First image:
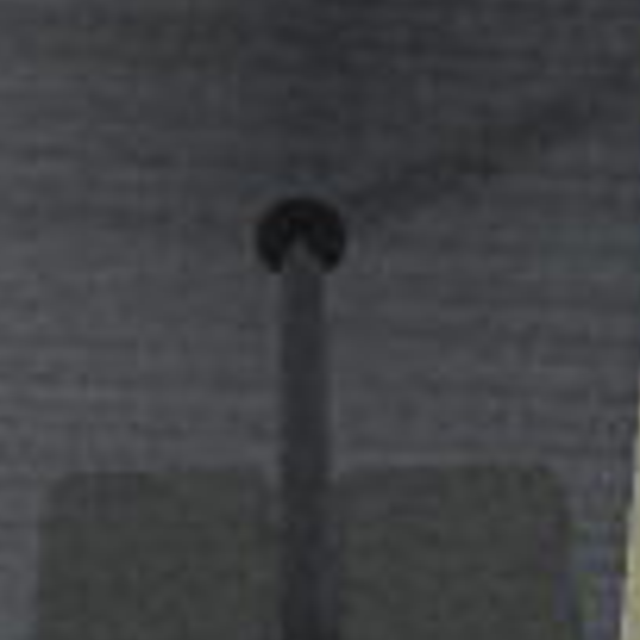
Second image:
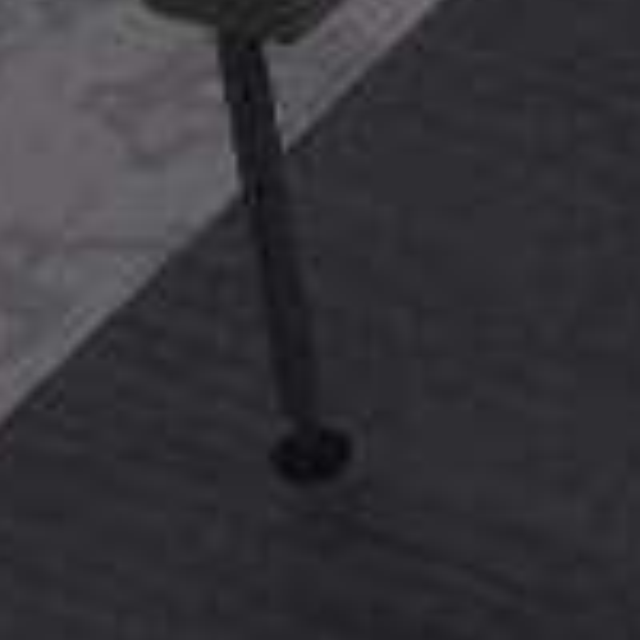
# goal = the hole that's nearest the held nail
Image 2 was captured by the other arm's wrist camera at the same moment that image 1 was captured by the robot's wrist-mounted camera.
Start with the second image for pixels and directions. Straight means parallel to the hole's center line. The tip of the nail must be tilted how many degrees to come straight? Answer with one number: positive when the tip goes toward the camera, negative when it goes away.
-5.5°

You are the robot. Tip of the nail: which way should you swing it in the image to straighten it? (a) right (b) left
a

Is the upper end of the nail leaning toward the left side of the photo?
No

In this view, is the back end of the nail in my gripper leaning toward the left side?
No
